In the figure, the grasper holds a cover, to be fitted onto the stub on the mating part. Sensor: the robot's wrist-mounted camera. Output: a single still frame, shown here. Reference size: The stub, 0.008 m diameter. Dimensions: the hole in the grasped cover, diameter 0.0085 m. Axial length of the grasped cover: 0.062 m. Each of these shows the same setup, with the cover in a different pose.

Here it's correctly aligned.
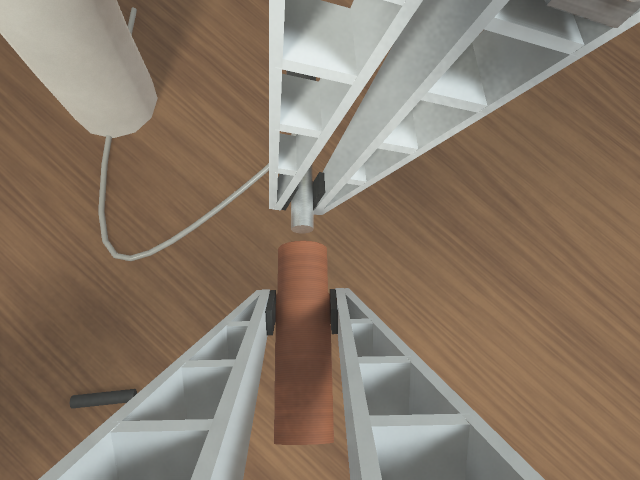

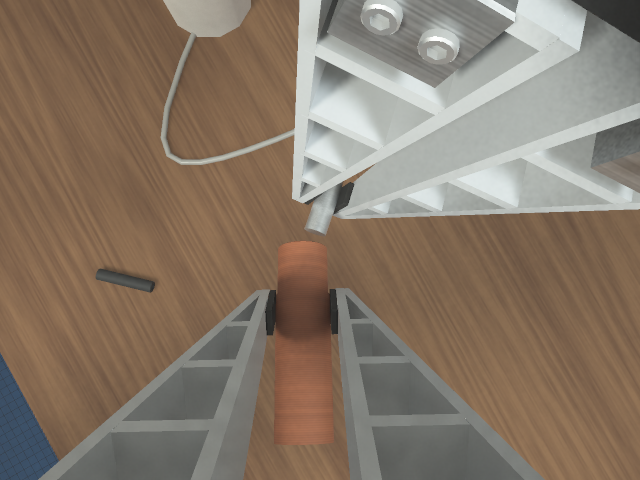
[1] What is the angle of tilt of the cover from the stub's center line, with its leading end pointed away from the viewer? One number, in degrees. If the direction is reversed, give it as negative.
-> 12
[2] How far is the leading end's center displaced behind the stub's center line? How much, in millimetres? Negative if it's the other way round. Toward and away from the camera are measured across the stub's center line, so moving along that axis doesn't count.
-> -0.9
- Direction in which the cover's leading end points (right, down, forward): [-0.02, -0.94, 0.35]

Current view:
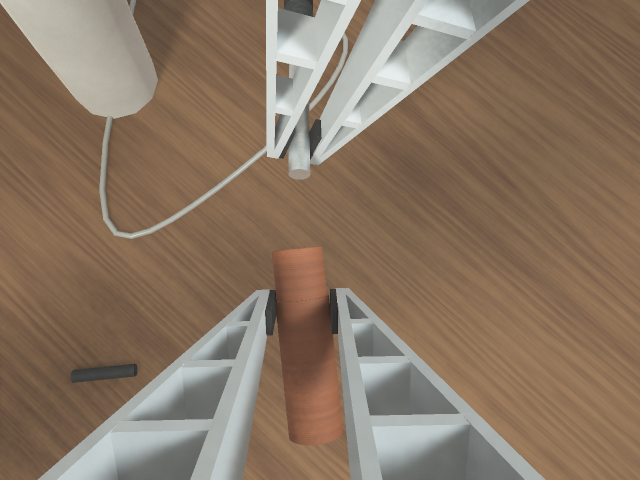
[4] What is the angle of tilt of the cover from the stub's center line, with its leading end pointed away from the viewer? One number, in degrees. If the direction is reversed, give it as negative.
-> -20
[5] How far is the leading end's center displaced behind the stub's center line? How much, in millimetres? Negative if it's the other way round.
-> -2.7
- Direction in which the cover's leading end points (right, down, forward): [-0.10, -0.99, 0.01]

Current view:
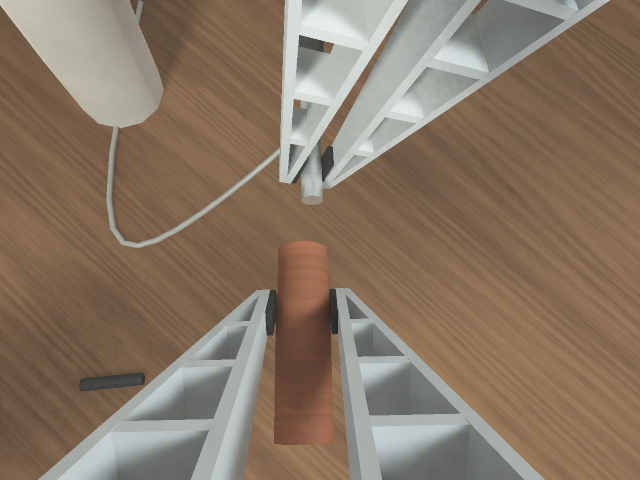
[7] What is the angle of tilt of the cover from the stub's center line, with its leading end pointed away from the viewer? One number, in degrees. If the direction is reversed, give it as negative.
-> 0
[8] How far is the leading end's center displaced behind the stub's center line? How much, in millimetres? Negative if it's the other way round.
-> -3.5
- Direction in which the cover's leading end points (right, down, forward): [-0.02, -0.94, 0.35]

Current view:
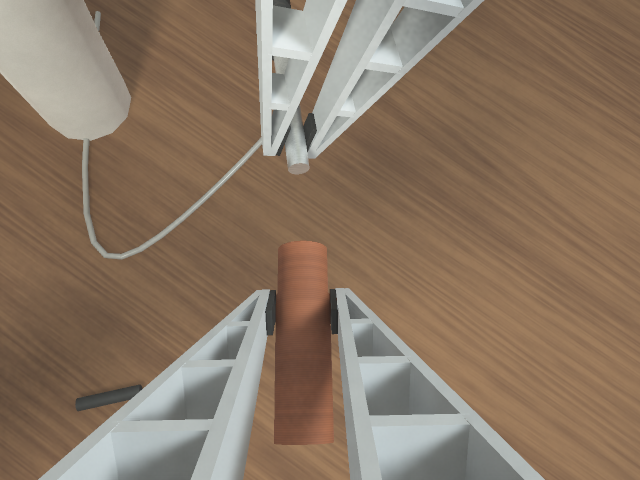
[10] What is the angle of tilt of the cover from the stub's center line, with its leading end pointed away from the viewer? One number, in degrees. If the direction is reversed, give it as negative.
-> -1
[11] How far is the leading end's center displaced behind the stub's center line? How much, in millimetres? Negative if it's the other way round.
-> 2.5
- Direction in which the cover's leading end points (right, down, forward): [-0.02, -0.94, 0.35]

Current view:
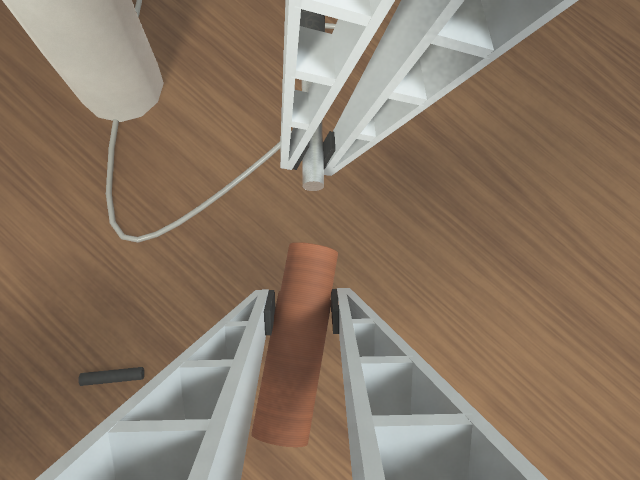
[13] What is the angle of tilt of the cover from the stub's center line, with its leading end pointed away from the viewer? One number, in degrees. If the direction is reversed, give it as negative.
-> -9
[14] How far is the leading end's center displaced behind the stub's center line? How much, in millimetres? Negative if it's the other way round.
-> -2.5
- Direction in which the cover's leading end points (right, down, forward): [0.17, -0.96, 0.20]

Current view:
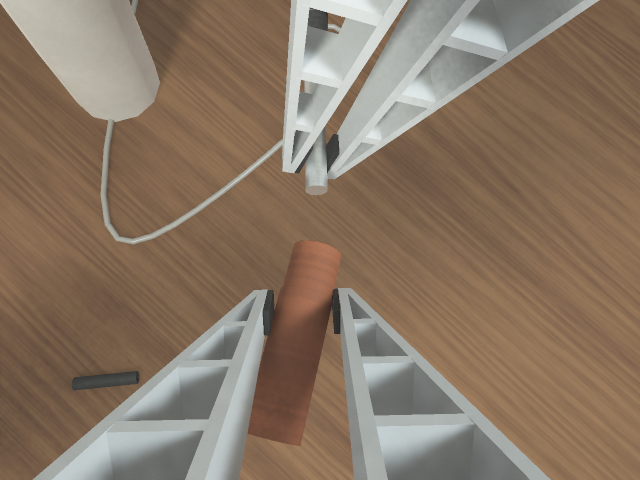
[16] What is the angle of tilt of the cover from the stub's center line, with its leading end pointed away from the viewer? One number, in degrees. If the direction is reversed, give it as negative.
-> 2
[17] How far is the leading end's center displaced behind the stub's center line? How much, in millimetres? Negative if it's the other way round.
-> 4.3
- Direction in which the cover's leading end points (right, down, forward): [0.22, -0.90, 0.36]

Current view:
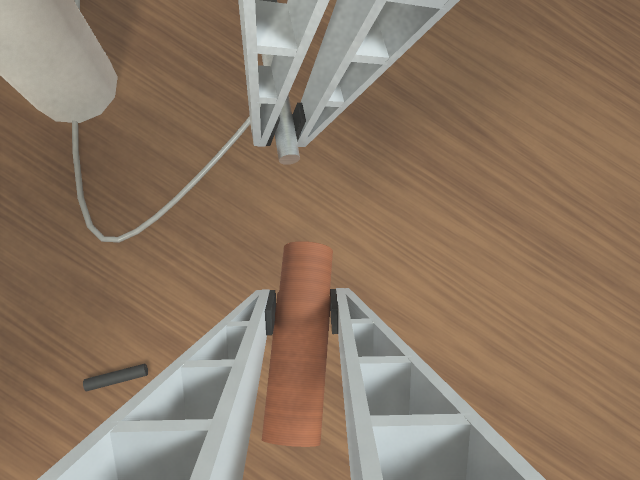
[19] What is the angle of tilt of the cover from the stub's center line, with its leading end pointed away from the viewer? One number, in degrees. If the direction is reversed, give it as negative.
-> 0
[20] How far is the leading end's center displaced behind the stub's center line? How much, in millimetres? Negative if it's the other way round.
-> -0.8
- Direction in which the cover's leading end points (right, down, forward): [0.08, -0.95, 0.29]
